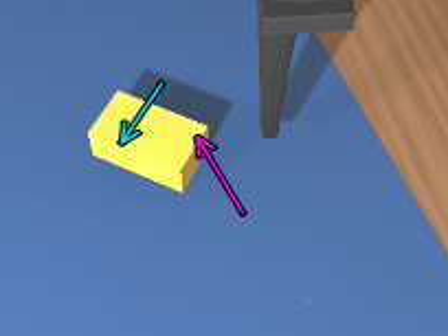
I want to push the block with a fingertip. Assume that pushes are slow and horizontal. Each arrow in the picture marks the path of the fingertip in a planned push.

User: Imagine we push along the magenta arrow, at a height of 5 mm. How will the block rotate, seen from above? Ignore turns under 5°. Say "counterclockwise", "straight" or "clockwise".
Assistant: counterclockwise
